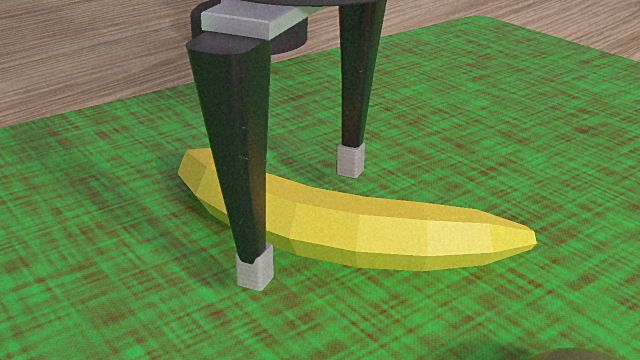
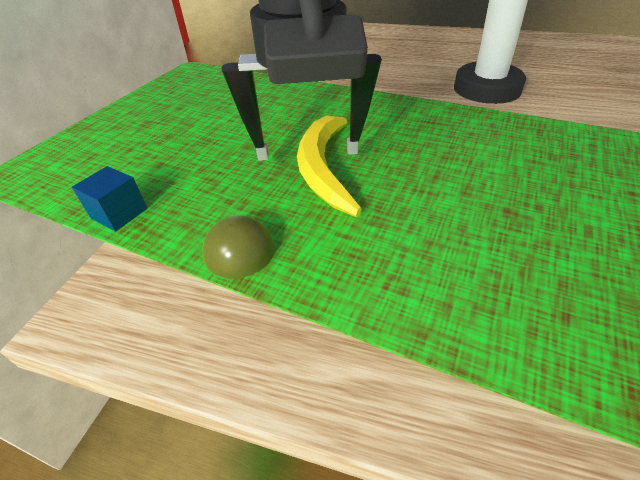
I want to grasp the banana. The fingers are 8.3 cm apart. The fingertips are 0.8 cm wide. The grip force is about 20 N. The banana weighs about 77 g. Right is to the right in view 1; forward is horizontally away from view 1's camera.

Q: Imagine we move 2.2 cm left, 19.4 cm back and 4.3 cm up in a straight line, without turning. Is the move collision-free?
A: No.
